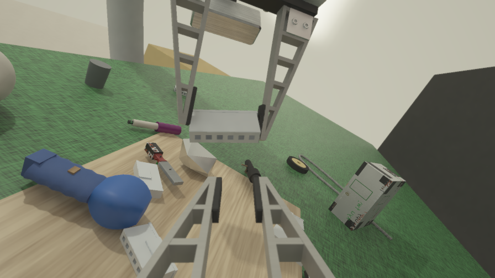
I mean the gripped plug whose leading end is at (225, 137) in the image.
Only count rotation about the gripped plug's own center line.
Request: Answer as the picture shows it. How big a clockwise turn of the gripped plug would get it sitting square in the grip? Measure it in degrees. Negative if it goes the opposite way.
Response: 15
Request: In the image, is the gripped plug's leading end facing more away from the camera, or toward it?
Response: toward
